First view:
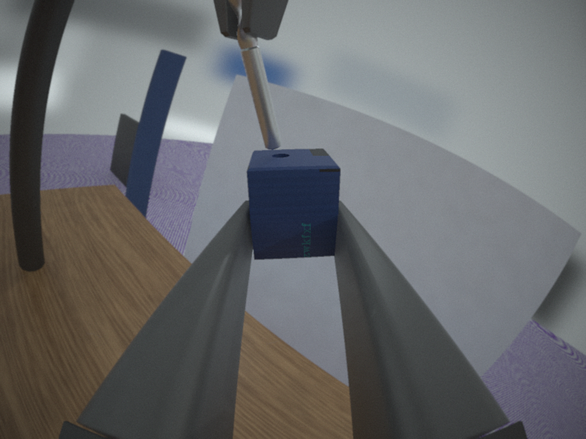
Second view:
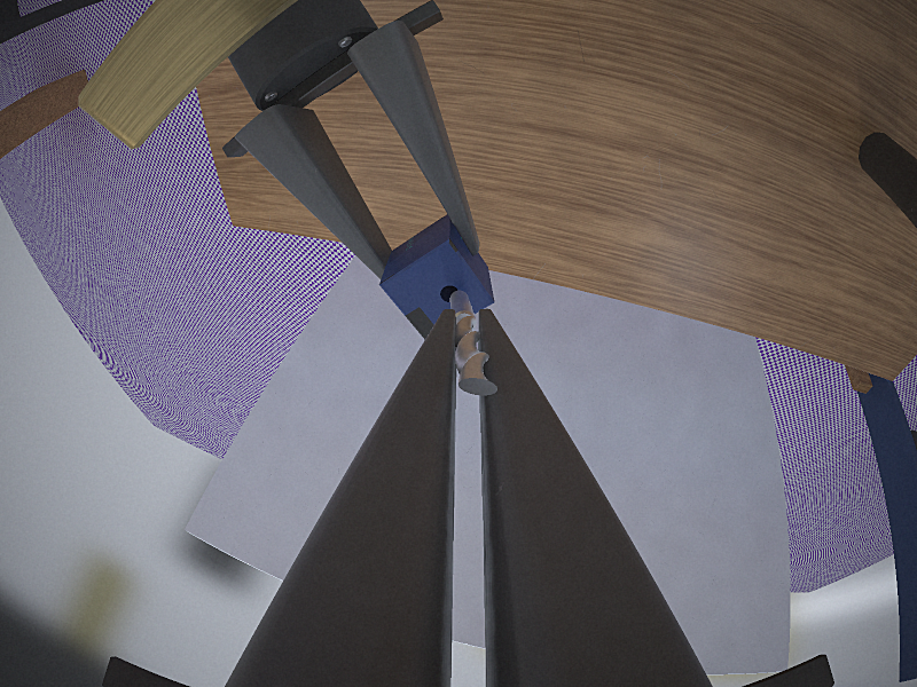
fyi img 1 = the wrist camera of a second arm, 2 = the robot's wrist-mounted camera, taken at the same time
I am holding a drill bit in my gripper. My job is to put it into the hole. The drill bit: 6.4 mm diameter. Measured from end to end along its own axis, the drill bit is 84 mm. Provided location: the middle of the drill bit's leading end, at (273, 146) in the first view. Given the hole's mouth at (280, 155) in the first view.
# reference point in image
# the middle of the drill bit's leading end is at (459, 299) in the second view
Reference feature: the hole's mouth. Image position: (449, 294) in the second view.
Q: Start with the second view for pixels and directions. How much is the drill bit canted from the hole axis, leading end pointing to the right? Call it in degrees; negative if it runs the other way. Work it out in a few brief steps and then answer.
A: Leading end at (459, 299)
50 mm back along its center line: (466, 334)
If it were straight, that would be at (461, 391)
The difference has a component of 4.8 px to the right
At about 4.18 px/mm, that's 4.8 / 4.18 = 1.1 mm
Its rear end leans asin(1.1 / 50) = 1° that way, so its leading end points to the left
Final answer: -1
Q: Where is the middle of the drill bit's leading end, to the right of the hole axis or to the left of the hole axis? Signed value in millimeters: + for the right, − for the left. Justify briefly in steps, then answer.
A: Leading end at (459, 299), hole at (449, 294)
Gap along the axis ≈ 3.1 mm
Pushed straight in, it lands at (459, 295)
Its miss has a component of 9.4 px to the right
Scale that way ≈ 2.86 px/mm
Offset = 9.4 / 2.86 = 3.3 mm
Final answer: 3.3
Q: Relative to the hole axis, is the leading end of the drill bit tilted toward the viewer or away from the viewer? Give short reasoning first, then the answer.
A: If it were straight, the drill bit would be seen about 27° from end-on
It's seen about 10° from end-on
Its rear end leans 27 - 10 = 17° toward the viewer, so its leading end points away from the viewer
Final answer: away
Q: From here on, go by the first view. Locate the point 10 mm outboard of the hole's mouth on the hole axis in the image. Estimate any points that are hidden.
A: (280, 128)
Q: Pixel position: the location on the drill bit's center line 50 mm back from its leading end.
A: (240, 12)
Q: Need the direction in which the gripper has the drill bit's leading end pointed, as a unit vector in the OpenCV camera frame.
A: [0.18, 0.74, 0.65]
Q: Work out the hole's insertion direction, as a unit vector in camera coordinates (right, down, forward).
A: [0.01, 0.90, 0.44]
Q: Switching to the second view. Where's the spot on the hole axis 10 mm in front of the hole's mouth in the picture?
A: (449, 307)
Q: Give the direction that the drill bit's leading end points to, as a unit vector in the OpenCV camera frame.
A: [-0.03, -0.26, 0.96]
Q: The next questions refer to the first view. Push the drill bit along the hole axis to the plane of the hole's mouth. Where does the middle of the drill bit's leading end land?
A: (273, 154)
